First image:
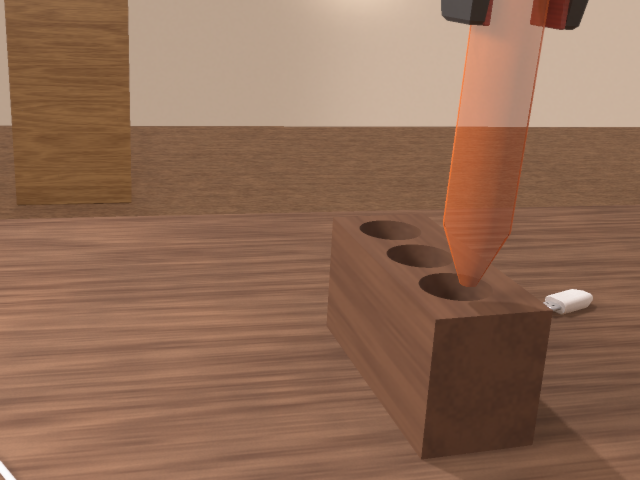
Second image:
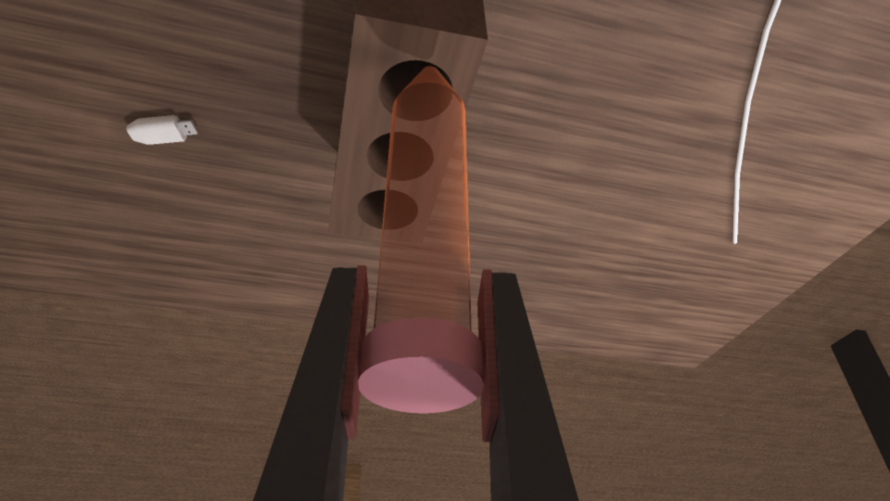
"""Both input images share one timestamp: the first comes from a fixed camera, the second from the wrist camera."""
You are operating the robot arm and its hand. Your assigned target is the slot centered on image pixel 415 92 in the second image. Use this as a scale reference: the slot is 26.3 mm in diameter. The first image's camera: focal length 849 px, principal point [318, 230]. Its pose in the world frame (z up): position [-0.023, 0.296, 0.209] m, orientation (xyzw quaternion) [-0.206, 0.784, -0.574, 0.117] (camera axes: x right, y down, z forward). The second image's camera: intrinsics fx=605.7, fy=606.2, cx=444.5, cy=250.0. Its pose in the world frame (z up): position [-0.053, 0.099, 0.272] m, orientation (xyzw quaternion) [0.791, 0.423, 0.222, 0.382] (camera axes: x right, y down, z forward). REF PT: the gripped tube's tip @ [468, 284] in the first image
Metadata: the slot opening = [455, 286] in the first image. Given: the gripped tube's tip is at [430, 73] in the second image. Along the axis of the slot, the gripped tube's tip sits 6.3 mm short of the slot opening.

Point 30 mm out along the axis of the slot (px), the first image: [464, 205]
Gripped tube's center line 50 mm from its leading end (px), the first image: [489, 139]
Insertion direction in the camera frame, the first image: [-0.05, 0.95, 0.31]
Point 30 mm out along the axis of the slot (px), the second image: [415, 151]
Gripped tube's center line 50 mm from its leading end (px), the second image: [426, 181]
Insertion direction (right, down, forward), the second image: [-0.03, -0.79, 0.61]
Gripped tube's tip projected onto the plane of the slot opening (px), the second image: [429, 62]
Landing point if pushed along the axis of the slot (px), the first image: [466, 301]
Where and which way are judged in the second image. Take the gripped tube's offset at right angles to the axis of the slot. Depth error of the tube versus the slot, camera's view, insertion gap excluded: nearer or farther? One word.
nearer
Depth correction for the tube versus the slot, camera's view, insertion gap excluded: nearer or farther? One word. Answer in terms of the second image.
farther
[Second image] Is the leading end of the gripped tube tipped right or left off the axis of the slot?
Right
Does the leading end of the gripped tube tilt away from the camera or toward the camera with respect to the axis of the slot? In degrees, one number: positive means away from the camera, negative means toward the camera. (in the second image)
1
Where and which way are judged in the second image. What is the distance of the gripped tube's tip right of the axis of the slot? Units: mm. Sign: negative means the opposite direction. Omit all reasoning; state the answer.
4.9
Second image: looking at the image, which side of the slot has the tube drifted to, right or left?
right
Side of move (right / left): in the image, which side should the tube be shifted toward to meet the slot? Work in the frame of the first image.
Left
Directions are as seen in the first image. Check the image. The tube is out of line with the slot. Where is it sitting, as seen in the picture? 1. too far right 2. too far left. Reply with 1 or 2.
1
